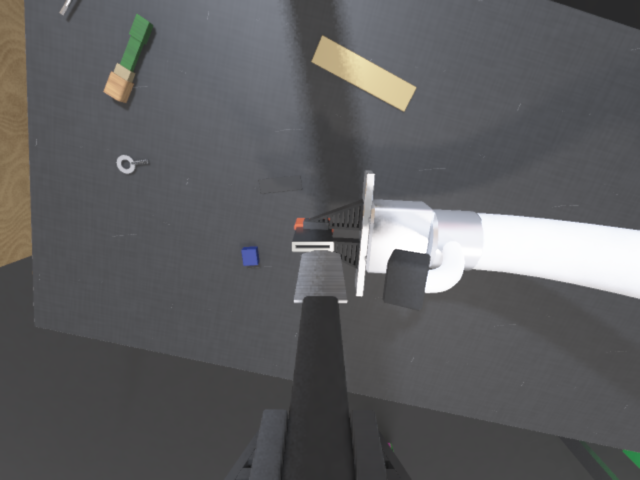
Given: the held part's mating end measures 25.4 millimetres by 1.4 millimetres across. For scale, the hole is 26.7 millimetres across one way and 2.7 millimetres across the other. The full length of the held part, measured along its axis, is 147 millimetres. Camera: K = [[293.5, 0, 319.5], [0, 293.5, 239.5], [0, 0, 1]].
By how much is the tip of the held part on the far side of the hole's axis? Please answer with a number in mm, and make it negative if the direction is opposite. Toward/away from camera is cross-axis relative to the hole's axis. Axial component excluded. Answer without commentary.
-6.2

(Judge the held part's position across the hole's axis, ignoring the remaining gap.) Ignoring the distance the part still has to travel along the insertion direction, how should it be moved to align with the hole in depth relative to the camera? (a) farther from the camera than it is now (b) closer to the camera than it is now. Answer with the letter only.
a

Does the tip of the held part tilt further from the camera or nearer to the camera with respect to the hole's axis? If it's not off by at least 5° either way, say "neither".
neither

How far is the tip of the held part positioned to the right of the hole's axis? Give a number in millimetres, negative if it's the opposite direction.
6.3

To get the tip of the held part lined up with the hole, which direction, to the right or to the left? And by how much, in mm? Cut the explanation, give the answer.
Left, 6.3 mm

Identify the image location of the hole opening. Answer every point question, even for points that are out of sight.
(312, 246)

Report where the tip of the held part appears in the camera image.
(321, 250)

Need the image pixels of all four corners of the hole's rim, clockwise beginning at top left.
(295, 244), (330, 245), (330, 248), (295, 248)

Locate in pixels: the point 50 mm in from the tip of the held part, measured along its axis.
(320, 285)

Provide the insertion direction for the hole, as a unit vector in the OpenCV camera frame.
[0.01, -0.34, 0.94]

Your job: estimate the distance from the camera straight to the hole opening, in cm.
22.5 cm

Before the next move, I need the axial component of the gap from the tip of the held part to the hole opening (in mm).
23.1 mm

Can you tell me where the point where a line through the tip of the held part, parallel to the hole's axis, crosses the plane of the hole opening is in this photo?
(321, 239)
